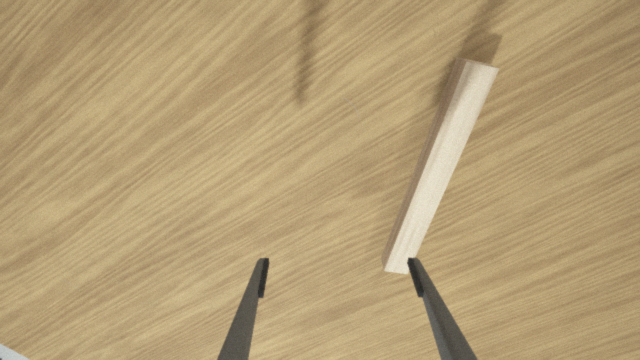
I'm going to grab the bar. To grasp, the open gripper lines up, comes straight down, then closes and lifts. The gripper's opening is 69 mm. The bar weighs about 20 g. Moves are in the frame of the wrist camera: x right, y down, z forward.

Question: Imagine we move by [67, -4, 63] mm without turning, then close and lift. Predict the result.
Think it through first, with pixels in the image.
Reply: Open fingertips: [380, 232] and [480, 232]
Their height above the table: 4 mm
Way in: clear.
The fingers overlap it by 9 mm from their tips.
Width at the pads: 17 mm
Once gripped, the pads press on it head-on.
Weight: about 20 g
Center of mass: [428, 181], 43 mm horizontally from the middle of where it's gripped
The pads can hold that.
Answer: It's held firmly, and lifts cleanly.
